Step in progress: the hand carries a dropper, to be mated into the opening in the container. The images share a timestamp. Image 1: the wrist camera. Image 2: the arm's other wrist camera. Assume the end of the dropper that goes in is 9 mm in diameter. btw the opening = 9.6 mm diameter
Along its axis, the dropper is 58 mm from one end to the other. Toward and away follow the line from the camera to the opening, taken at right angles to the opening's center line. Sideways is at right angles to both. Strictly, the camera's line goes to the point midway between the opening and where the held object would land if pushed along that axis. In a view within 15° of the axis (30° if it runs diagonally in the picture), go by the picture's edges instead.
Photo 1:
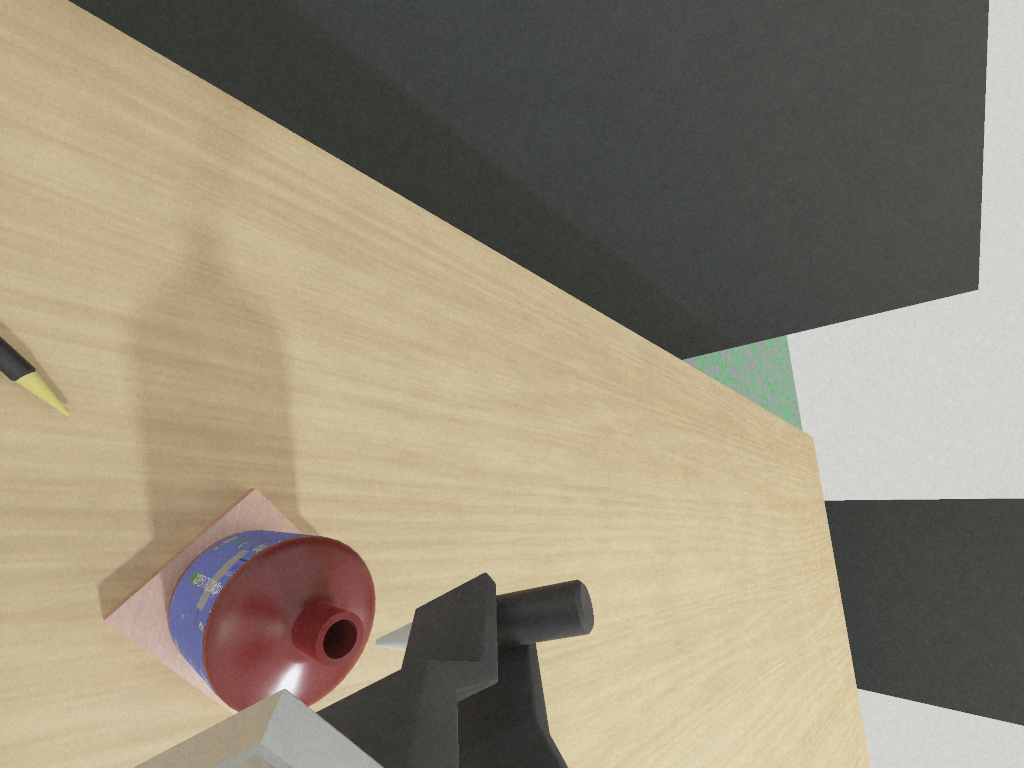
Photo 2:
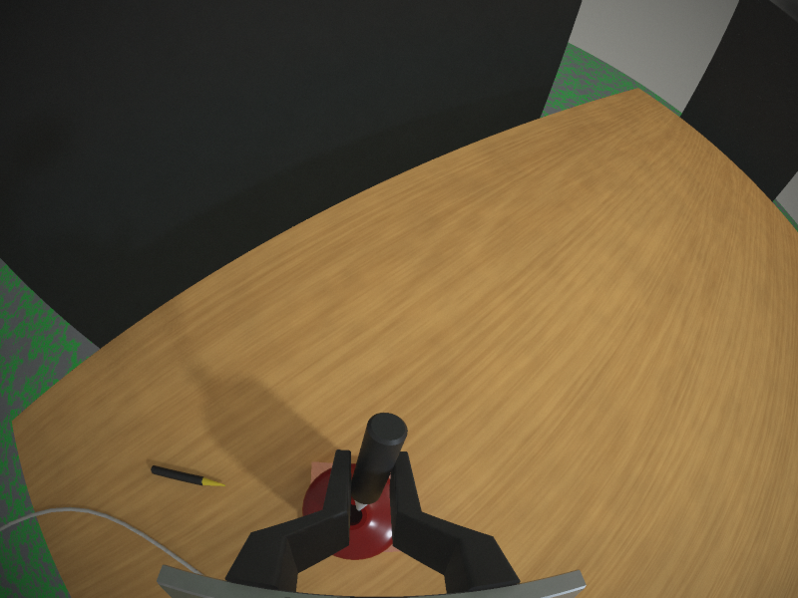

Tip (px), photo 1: (377,642)
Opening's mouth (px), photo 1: (340,638)
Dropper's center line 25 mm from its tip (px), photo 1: (459,627)
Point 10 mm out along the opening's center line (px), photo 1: (357,646)
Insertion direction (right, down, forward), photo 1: [-0.71, 0.19, 0.68]
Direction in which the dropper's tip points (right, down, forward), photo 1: [-0.91, 0.31, 0.28]
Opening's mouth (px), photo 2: (351,515)
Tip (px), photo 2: (358,508)
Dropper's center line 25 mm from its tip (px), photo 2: (368,481)
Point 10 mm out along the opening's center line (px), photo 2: (350,516)
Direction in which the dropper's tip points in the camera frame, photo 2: [-0.22, 0.82, 0.52]
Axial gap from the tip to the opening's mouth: 11 mm
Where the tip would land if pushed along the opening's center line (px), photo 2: (359,507)
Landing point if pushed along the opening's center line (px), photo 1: (357,634)

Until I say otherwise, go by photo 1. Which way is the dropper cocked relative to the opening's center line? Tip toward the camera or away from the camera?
Toward

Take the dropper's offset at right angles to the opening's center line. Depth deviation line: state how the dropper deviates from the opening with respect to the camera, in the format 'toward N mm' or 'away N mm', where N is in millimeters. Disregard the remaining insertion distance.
away 4 mm

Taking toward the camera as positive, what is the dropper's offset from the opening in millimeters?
-4 mm

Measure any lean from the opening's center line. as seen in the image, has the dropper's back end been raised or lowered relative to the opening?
it's been raised.

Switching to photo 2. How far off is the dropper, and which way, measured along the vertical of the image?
4 mm toward the top

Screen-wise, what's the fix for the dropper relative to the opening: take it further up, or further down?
Take it further down on the screen.
